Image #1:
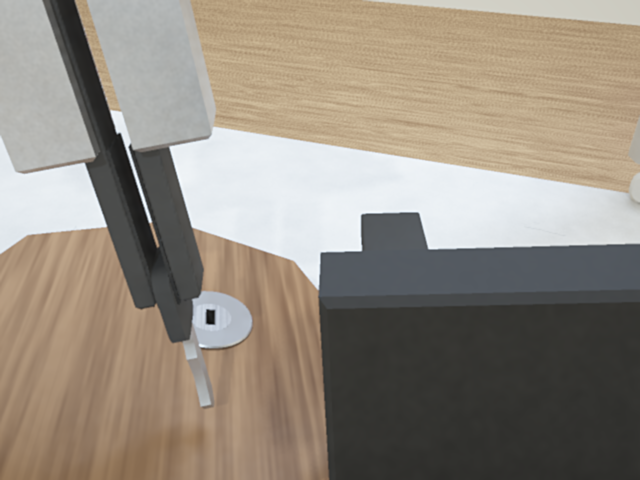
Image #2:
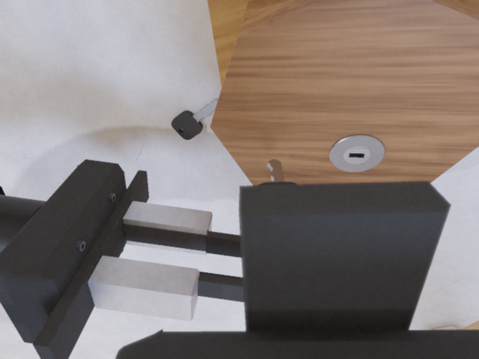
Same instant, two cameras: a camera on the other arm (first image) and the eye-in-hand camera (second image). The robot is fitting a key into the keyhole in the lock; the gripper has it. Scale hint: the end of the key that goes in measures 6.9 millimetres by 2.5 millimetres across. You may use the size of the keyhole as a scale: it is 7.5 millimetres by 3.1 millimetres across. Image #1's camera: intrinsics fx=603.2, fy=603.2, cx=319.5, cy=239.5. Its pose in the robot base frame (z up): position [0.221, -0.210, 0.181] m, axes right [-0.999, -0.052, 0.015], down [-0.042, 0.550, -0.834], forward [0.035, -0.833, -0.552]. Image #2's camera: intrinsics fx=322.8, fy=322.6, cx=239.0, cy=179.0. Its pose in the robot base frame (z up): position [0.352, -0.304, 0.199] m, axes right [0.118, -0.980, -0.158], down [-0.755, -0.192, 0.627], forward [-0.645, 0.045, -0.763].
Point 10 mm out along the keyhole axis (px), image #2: [358, 169]
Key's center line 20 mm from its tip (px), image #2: [276, 180]
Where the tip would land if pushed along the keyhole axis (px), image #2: [274, 152]
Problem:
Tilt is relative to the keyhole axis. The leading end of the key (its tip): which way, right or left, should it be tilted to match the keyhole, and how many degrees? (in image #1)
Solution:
Left, 21°
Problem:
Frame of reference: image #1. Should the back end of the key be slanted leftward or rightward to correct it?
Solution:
It should be slanted rightward.
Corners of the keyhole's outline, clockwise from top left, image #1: [205, 309], [215, 309], [215, 325], [205, 324]
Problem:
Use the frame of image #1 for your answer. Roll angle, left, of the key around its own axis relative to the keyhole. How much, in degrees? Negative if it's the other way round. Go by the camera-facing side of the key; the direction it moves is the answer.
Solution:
1
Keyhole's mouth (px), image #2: [356, 155]
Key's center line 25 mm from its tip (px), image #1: [183, 324]
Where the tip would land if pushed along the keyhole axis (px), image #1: [206, 423]
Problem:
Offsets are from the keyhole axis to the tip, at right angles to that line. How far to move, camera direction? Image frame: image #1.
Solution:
42 mm away from the camera.
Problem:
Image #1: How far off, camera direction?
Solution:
42 mm too close to the camera.
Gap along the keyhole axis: 7 mm
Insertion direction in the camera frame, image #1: [-0.21, 0.83, 0.52]
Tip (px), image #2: [273, 161]
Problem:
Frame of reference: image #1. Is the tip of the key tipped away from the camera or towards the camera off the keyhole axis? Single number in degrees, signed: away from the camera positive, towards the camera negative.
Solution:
-7
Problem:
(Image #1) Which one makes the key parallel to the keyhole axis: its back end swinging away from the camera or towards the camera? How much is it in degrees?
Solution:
Towards, 7°
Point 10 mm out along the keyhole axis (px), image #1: [214, 292]
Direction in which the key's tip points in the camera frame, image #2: [0.03, -0.50, 0.87]
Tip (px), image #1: [209, 405]
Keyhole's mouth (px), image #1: [210, 317]
